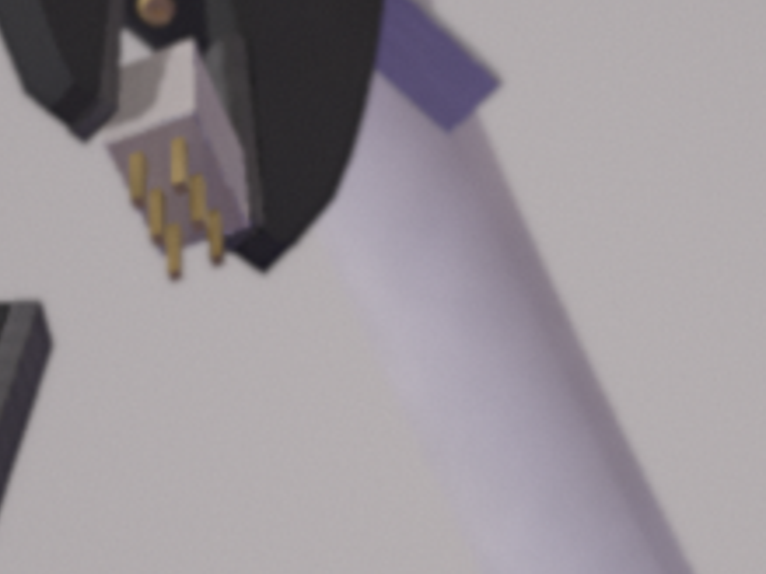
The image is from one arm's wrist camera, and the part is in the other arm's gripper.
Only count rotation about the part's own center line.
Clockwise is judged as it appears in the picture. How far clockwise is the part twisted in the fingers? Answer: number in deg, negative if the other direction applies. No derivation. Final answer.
26

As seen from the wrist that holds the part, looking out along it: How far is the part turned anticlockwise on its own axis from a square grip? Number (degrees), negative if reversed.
26

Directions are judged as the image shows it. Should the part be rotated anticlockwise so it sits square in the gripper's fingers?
yes

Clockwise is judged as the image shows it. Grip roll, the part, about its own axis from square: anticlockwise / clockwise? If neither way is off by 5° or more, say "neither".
clockwise
